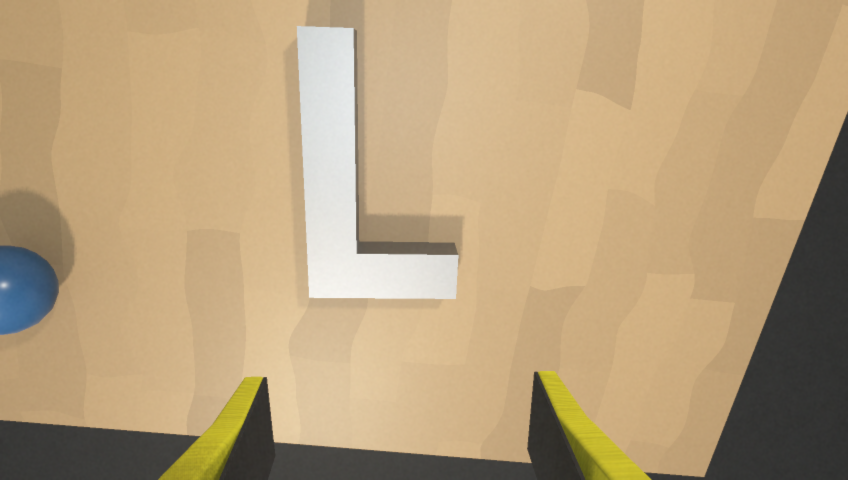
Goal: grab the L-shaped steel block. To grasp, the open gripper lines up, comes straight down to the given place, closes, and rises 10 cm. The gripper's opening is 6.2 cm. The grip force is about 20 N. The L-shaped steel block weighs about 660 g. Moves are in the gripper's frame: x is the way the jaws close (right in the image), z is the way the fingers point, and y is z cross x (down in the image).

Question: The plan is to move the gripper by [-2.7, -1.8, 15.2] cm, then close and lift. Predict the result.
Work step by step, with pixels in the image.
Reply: Open fingertips: [285, 190] and [409, 190]
Their height above the table: 0.6 cm
Way in: clear.
The fingers overlap it by 1.3 cm from their tips.
Width at the pads: 2.3 cm
Once gripped, the pads press on it head-on.
Weight: about 660 g
Center of mass: [354, 199], 1.1 cm horizontally from the middle of where it's gripped
The pads can hold that.
Answer: It's held firmly, and lifts cleanly.

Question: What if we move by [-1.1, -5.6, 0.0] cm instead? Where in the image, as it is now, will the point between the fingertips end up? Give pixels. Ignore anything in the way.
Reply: [345, 186]
